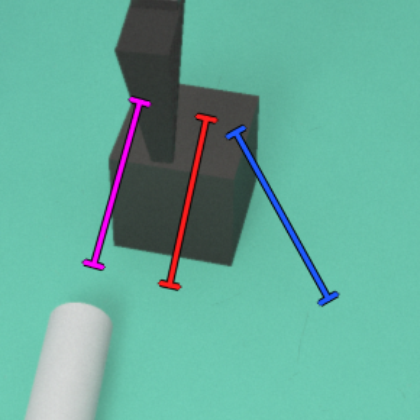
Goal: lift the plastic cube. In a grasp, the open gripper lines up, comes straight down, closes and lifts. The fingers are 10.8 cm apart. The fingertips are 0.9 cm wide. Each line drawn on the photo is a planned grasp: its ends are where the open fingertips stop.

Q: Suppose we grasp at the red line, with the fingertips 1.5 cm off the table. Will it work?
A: Yes
